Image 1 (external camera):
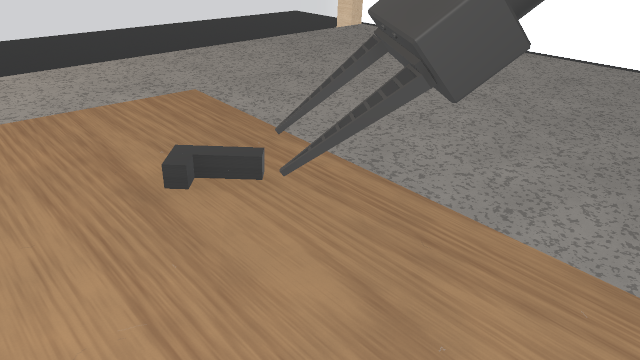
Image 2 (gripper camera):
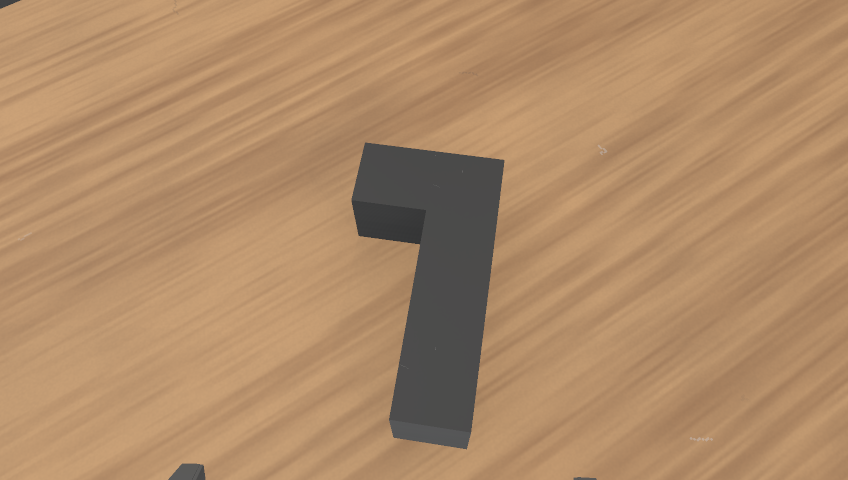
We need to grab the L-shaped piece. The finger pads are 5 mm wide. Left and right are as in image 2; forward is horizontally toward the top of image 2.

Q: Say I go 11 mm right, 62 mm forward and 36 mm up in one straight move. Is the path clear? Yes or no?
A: Yes
